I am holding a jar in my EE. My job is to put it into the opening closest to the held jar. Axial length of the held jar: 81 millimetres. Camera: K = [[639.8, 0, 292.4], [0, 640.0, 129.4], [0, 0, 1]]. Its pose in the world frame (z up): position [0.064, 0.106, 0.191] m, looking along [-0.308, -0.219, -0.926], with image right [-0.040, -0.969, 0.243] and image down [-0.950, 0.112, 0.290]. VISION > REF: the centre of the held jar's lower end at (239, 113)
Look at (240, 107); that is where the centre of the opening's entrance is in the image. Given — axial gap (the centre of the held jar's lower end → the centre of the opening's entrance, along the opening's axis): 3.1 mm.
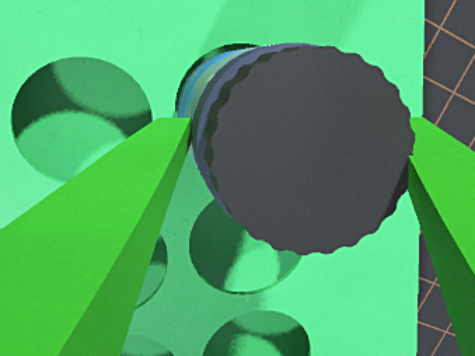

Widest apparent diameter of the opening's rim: 128 px
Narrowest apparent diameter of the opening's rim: 122 px
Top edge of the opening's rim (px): (238, 43)
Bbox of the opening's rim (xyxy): [175, 43, 301, 167]
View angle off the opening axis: 18 degrees
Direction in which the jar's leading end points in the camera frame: [-0.23, -0.10, 0.97]
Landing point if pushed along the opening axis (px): (237, 110)
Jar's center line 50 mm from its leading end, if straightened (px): (280, 178)
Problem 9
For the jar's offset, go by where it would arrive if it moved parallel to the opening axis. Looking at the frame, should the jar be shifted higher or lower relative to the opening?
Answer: Higher
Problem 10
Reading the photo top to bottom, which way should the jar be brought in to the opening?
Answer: Toward the top
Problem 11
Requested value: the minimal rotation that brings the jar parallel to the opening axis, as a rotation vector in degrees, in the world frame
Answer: [0, -11, 0]
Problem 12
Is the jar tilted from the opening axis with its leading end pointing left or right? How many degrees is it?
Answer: Right, 1 degree
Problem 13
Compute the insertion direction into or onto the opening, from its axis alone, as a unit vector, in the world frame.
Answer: [0.00, 0.00, -1.00]
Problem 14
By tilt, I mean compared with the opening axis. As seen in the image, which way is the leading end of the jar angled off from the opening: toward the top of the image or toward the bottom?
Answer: bottom
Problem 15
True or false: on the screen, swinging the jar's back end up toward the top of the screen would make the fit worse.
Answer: True
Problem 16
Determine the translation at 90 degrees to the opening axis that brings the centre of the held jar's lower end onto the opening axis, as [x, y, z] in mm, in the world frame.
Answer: [0.8, -0.7, 0.0]
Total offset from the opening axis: 1.1 mm
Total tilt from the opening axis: 11 degrees
